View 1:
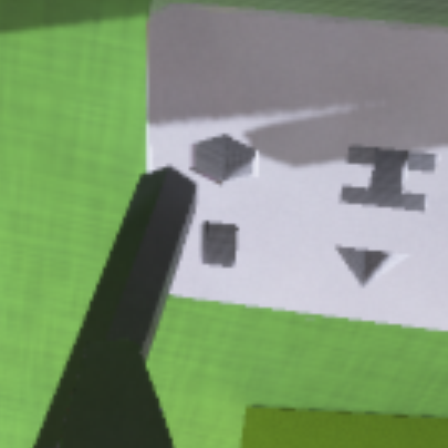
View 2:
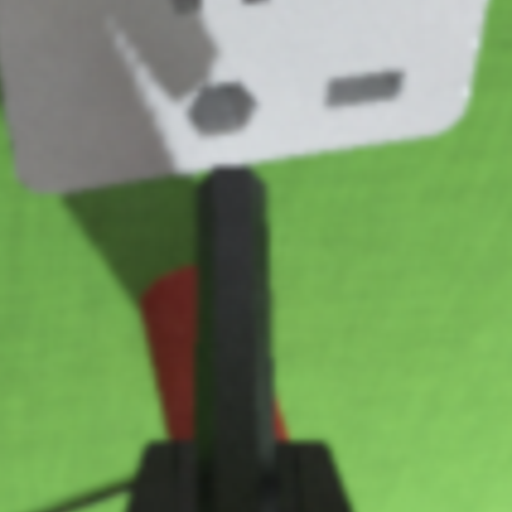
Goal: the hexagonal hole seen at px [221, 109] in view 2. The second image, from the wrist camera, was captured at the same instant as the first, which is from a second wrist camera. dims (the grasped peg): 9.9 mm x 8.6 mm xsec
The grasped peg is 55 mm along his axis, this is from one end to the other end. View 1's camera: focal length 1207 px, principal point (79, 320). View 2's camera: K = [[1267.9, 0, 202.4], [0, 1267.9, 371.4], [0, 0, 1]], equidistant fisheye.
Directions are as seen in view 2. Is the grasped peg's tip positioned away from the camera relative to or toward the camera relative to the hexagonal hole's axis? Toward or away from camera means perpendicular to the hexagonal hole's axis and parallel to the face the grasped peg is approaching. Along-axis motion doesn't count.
away
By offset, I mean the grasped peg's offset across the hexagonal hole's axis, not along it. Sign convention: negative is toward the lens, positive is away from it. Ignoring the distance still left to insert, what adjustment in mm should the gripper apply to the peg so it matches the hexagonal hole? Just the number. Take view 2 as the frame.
-6.9
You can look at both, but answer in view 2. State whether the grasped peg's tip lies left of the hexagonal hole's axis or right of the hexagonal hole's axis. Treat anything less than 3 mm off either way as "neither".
neither
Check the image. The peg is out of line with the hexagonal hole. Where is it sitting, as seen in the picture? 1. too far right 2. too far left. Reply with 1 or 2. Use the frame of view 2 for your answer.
2
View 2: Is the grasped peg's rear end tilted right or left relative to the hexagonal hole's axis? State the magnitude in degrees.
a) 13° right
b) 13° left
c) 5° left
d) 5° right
b
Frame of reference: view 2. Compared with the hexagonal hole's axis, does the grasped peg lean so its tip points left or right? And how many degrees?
right, 13°
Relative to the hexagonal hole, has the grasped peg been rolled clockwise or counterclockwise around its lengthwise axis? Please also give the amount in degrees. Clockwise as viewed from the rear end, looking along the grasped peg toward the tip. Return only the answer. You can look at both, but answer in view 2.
0°
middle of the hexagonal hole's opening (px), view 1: (223, 160)
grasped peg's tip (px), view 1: (168, 192)
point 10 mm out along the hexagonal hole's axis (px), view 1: (214, 212)
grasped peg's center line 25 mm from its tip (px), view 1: (128, 304)
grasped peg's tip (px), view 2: (231, 185)
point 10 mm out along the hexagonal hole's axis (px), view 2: (238, 160)
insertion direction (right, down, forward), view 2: [-0.21, -0.80, 0.56]
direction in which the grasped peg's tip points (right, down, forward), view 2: [0.00, -0.86, 0.51]
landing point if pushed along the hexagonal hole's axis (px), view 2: (219, 146)
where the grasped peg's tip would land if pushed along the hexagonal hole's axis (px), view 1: (176, 153)
